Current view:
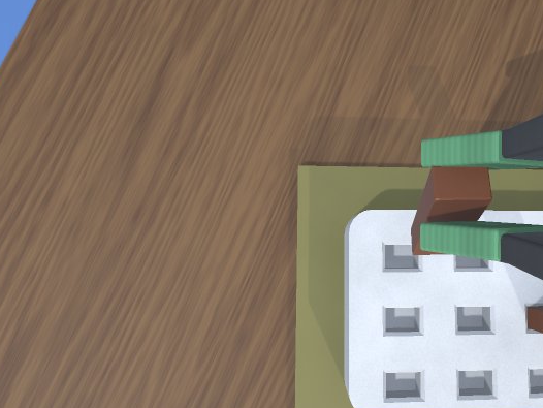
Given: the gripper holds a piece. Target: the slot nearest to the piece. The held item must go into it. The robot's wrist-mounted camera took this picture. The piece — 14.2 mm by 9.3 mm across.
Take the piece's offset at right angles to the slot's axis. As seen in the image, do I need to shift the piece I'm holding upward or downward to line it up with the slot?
downward
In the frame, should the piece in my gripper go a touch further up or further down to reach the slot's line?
down
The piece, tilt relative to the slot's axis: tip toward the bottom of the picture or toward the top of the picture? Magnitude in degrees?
Down, 16 degrees
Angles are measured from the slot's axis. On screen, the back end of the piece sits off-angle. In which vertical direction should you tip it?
Down
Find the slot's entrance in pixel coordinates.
(402, 256)
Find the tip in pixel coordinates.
(431, 241)
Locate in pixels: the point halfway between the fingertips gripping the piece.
(451, 195)
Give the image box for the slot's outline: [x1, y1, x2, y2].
[385, 244, 419, 268]
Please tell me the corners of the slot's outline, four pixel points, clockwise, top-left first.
(385, 244), (419, 244), (419, 268), (385, 268)
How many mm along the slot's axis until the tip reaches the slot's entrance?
Unclear when looking along the axis: about 33 to 57 mm. A look from the side would help.
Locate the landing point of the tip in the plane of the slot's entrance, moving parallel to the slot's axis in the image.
(401, 243)
